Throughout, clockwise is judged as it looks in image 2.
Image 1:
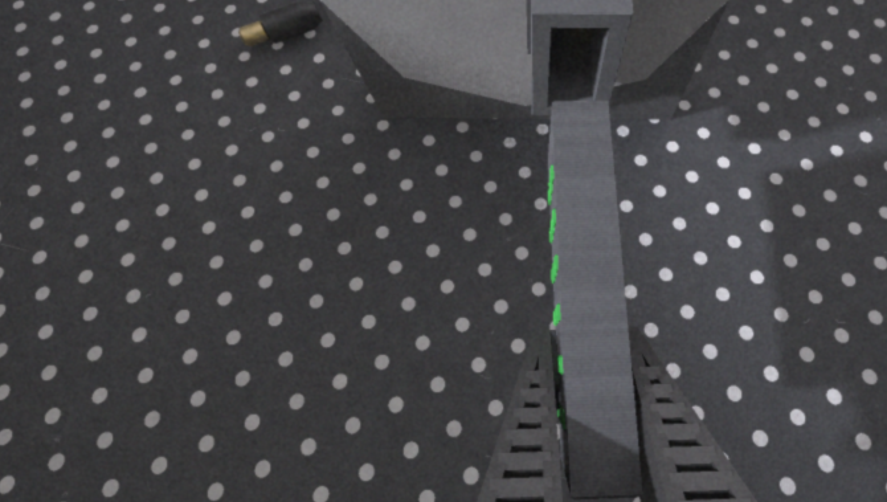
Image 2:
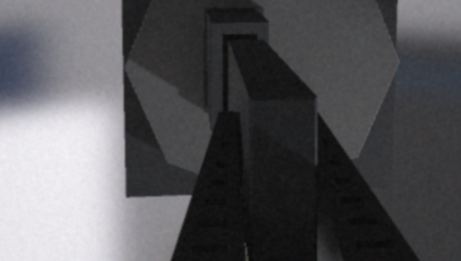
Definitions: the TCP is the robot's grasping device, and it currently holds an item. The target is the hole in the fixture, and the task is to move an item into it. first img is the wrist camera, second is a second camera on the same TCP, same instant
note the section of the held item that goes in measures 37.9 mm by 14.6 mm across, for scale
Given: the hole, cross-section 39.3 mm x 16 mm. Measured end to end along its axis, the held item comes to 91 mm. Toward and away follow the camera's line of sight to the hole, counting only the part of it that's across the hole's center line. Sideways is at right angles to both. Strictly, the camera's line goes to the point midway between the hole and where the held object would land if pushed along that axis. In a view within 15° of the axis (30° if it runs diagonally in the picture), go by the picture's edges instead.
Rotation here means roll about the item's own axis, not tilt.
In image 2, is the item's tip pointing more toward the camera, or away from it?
Away
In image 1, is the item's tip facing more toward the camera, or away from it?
Away
